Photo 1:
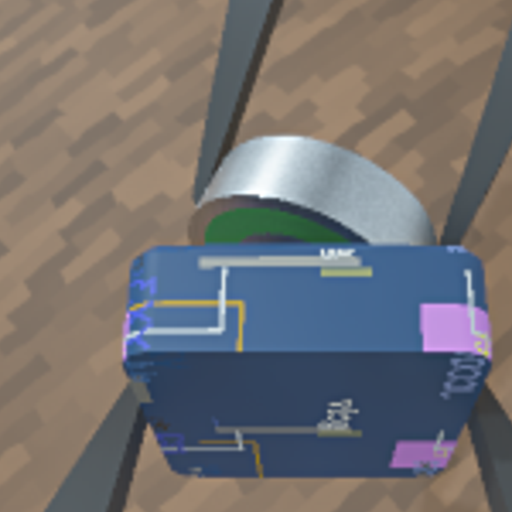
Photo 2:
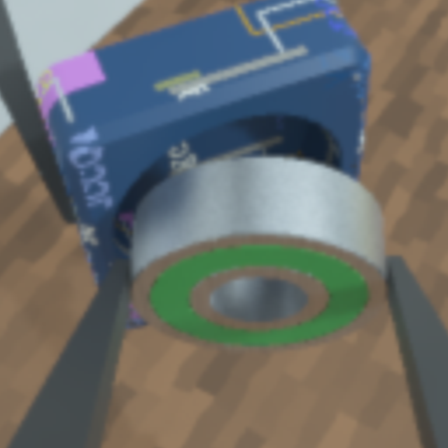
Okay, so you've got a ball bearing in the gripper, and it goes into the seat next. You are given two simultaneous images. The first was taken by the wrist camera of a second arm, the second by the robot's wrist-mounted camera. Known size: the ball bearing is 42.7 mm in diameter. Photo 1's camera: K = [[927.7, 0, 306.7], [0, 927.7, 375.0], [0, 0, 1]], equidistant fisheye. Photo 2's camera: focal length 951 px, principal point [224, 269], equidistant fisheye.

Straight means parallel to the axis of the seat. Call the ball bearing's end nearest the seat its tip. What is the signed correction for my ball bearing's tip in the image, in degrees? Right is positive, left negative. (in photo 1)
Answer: 22°

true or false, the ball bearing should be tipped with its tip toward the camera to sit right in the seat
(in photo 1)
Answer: false

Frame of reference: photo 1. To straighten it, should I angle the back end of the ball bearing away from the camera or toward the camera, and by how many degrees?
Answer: Toward the camera, 3 degrees

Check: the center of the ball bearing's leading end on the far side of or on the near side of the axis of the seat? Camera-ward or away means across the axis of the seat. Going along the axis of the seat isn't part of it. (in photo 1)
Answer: near side

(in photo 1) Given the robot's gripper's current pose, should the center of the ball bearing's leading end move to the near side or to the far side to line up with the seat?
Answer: far side
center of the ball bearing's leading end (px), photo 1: [297, 275]
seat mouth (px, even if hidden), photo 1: [309, 322]
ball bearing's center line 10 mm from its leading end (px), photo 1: [318, 232]
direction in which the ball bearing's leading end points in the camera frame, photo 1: [-0.37, 0.83, -0.41]
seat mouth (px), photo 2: [230, 205]
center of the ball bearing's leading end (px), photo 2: [258, 229]
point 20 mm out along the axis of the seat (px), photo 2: [274, 294]
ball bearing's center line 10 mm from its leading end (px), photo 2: [258, 281]
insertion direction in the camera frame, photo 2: [-0.36, -0.78, 0.51]
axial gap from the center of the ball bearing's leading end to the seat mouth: 8.2 mm
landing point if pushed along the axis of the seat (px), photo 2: [240, 194]
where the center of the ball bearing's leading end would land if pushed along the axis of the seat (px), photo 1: [297, 317]

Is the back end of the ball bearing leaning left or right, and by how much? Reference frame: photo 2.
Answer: Left, 22°

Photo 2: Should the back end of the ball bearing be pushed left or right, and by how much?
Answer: Right, 22°
